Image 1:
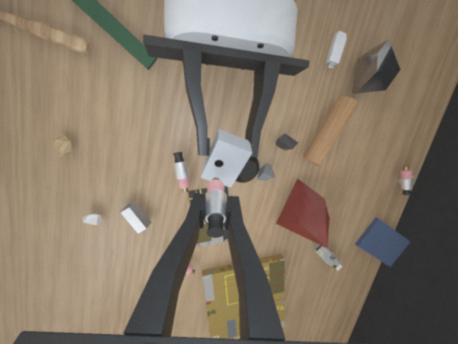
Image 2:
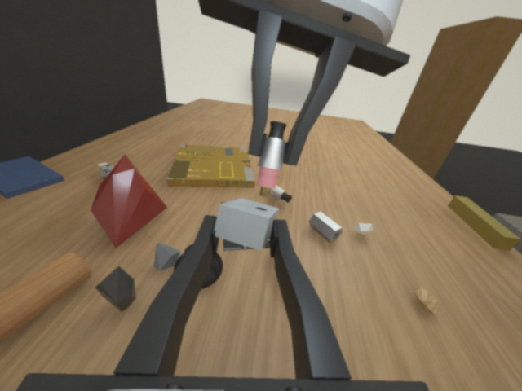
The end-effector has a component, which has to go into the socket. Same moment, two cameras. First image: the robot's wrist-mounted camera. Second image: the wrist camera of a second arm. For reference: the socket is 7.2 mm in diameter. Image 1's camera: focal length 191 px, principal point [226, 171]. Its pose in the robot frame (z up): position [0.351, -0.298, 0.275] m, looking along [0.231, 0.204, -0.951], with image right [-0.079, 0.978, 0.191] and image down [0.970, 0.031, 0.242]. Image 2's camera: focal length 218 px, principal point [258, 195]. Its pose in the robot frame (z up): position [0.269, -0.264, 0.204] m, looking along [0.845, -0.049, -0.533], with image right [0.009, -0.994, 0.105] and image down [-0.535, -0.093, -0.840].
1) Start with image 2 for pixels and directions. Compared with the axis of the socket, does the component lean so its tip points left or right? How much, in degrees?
right, 2 deg
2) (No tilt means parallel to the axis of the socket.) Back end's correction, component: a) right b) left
a
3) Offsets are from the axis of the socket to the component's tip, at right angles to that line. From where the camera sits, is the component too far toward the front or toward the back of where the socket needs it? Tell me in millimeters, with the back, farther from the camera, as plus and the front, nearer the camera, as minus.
+12 mm
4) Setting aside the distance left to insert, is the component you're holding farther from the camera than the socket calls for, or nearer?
Farther
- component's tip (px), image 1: [215, 180]
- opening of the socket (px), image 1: [218, 163]
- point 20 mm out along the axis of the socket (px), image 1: [218, 179]
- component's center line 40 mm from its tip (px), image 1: [215, 220]
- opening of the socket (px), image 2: [261, 208]
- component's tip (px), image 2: [264, 196]
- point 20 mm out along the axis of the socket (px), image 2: [268, 178]
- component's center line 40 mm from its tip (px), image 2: [275, 137]
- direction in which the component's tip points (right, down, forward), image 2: [-0.19, 0.98, 0.10]
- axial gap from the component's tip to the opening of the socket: 7 mm
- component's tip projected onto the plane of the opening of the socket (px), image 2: [261, 205]
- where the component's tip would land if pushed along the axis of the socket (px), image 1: [216, 175]
